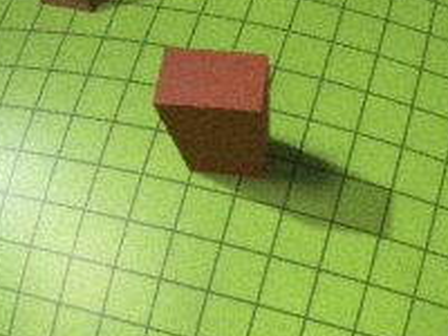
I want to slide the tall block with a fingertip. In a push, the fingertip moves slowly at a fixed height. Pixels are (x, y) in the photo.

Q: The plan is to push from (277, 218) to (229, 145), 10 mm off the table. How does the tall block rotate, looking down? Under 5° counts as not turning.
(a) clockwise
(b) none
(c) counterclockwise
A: c
